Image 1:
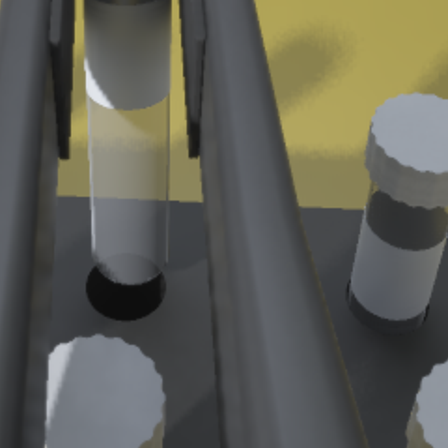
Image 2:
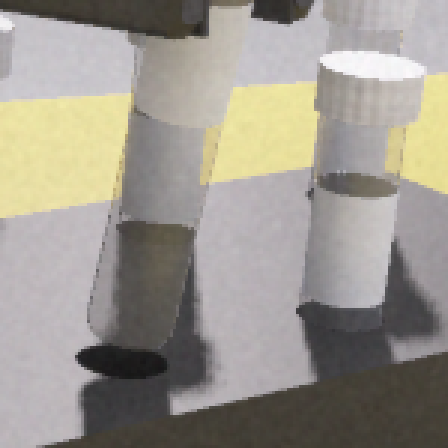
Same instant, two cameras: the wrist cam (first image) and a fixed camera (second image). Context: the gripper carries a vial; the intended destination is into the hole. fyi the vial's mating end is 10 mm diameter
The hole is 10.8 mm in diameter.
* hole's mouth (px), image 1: [125, 286]
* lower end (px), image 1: [130, 259]
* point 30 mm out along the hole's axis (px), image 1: [122, 127]
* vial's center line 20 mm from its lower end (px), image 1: [129, 137]
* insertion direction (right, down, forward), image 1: [0.01, 0.79, 0.62]
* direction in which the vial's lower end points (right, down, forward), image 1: [0.01, 0.88, 0.48]
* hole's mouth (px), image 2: [122, 361]
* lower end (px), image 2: [127, 331]
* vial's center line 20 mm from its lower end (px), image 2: [164, 172]
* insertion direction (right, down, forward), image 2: [-0.07, 0.93, 0.36]
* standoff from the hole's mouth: 4.2 mm
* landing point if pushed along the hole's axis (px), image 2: [124, 365]
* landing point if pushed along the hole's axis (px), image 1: [131, 279]
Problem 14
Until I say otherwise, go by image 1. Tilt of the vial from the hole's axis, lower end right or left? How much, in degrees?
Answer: 0°
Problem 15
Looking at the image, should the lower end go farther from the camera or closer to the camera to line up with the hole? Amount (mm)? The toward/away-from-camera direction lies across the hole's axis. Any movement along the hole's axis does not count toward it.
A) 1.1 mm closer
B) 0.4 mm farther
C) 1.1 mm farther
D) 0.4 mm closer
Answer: A
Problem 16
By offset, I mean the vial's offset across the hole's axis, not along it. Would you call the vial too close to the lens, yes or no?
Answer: No
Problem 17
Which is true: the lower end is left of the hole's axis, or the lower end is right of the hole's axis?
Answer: right
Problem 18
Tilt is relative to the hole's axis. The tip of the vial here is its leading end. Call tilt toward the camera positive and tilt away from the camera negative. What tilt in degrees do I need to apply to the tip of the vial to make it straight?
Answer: -9°
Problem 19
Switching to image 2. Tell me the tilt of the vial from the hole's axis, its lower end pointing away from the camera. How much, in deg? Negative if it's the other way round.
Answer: +6
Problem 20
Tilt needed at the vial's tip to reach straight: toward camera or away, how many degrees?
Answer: Toward, 6°
